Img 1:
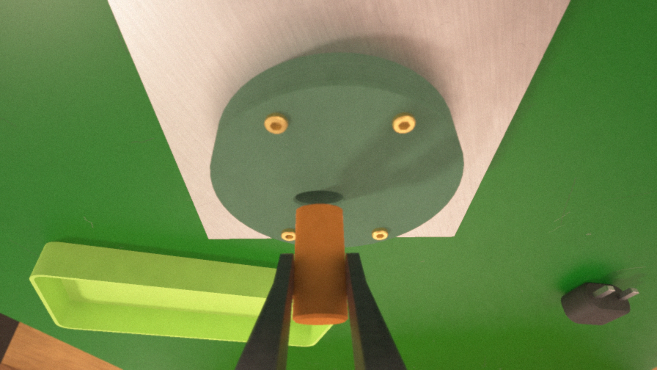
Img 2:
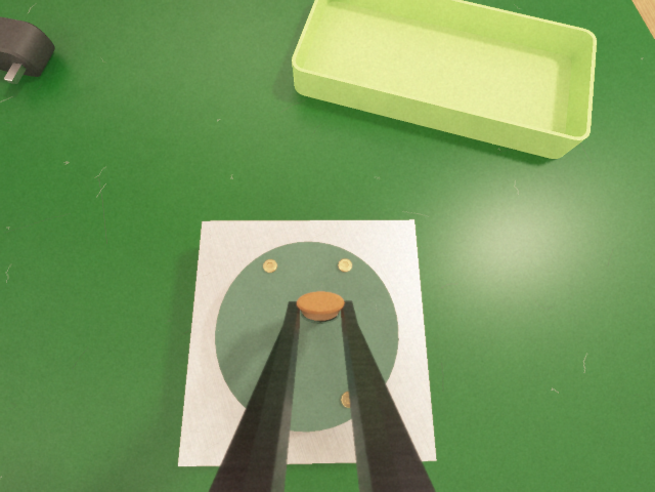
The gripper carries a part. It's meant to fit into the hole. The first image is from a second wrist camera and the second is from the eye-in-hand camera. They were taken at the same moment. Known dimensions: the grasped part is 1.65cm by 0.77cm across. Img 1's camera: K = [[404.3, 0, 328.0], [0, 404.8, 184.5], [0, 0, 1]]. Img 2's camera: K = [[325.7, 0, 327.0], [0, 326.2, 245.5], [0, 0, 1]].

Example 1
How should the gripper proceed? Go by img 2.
It's lined up and straight, so guide it straight in.
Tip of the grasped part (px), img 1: (319, 208)
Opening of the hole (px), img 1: (319, 199)
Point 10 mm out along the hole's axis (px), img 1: (319, 222)
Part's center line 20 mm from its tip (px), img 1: (319, 259)
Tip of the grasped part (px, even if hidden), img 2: (320, 312)
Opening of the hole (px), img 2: (320, 312)
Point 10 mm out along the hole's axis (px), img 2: (320, 311)
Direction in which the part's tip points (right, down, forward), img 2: [-0.02, 0.28, 0.96]
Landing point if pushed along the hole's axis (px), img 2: (320, 312)
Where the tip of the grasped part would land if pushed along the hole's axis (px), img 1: (319, 199)
